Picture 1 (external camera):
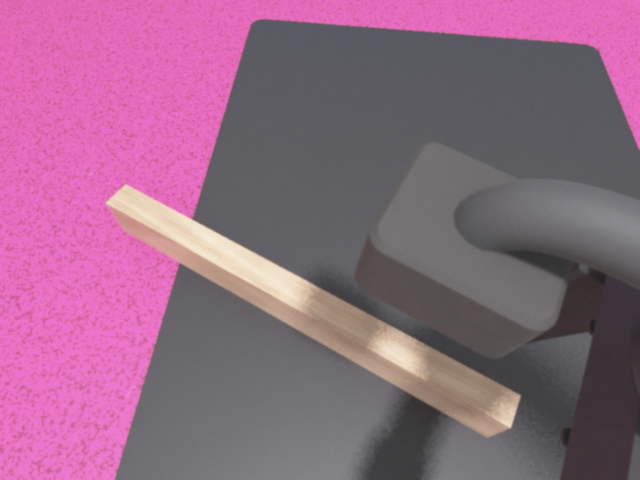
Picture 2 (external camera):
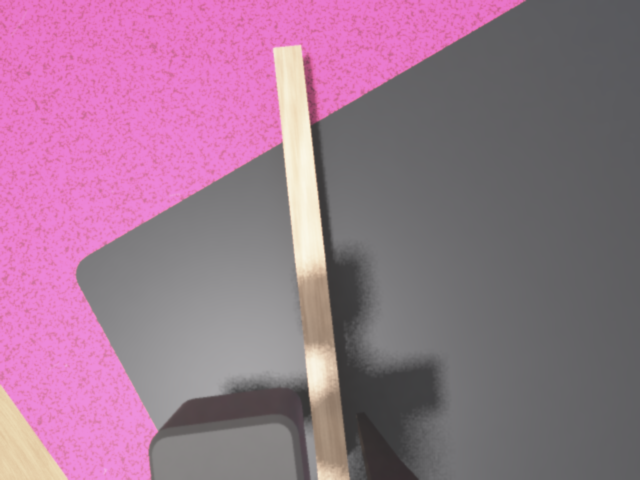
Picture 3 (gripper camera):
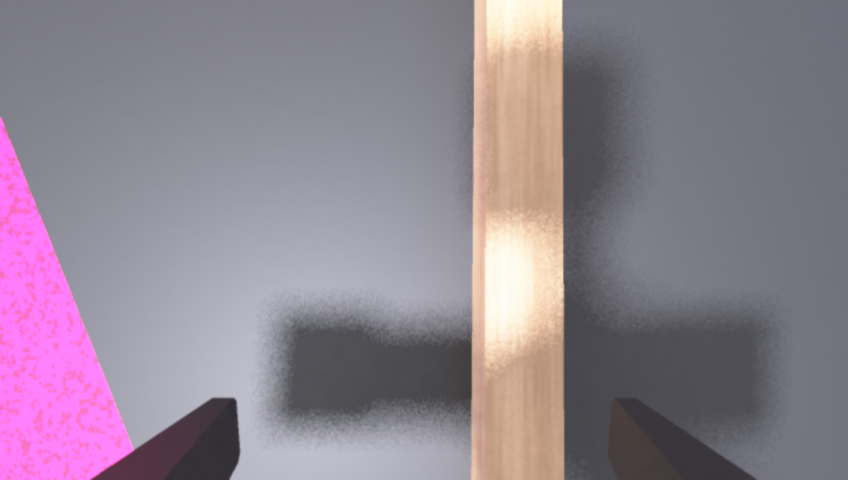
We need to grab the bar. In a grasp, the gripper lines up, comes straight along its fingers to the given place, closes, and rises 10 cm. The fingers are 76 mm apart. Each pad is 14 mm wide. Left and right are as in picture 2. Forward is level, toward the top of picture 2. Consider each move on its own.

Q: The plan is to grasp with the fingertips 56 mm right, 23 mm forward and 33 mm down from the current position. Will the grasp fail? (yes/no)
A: yes

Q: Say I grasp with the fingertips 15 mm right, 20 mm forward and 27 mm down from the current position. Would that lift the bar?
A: Yes

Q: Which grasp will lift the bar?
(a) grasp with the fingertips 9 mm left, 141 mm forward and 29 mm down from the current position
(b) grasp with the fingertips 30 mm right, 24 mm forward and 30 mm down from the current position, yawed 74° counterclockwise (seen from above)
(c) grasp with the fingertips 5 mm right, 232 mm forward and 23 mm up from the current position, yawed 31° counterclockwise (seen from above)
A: (a)

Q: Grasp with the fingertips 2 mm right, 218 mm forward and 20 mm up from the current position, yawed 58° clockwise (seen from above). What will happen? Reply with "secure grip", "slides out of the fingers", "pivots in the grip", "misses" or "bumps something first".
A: misses

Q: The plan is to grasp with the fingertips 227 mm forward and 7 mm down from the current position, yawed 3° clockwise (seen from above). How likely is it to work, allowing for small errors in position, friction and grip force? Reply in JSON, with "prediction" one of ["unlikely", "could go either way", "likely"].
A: {"prediction": "could go either way"}

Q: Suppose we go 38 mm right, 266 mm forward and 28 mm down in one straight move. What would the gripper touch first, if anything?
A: The bar

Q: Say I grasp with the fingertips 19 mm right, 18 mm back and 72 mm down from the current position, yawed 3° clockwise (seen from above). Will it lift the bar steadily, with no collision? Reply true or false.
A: false
